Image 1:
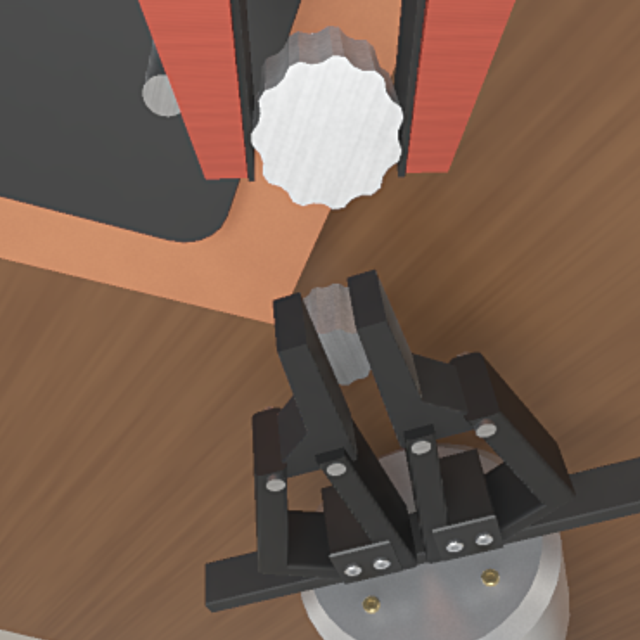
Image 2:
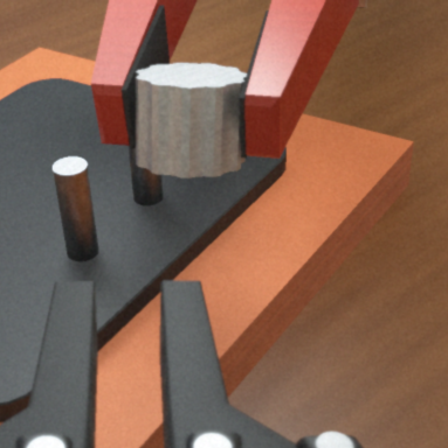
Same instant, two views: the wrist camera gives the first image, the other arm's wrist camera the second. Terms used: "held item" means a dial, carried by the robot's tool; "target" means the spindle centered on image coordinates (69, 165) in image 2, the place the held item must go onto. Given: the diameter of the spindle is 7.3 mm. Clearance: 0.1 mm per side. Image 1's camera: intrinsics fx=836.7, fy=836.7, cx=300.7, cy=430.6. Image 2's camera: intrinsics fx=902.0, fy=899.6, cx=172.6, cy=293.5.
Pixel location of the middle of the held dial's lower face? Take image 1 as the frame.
[323, 100]
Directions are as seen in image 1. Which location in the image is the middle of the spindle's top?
[165, 96]
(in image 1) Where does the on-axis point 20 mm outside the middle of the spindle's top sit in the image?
[152, 169]
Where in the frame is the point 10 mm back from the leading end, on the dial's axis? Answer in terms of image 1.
[326, 120]
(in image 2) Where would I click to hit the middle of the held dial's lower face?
[189, 160]
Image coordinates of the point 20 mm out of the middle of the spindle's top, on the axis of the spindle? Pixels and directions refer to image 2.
[56, 77]
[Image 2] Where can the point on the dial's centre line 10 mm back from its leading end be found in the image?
[190, 111]
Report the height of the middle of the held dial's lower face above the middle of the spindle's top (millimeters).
3.1
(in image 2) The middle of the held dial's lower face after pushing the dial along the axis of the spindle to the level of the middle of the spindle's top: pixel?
[190, 174]
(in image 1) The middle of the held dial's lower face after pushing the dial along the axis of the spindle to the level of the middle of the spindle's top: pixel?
[323, 89]
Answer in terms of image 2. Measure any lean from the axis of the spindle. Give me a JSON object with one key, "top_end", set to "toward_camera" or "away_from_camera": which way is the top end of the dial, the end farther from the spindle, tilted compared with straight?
{"top_end": "away_from_camera"}
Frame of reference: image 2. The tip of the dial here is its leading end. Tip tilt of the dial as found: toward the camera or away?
As found, the tip is tilted 13° toward the camera.
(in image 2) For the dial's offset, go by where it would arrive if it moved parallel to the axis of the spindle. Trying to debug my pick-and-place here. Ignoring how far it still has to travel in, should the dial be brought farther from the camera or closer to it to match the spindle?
Farther
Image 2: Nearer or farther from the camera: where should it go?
farther
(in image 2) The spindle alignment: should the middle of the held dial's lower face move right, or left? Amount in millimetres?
24.5 mm left
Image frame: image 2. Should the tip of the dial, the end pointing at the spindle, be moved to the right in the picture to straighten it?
Yes
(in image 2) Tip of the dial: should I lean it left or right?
Right.
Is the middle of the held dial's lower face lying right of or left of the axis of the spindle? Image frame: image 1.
right
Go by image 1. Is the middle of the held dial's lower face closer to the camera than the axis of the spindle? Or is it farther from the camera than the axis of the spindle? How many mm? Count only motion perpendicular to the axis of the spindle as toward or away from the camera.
4.0 mm closer
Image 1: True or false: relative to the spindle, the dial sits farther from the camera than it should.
False
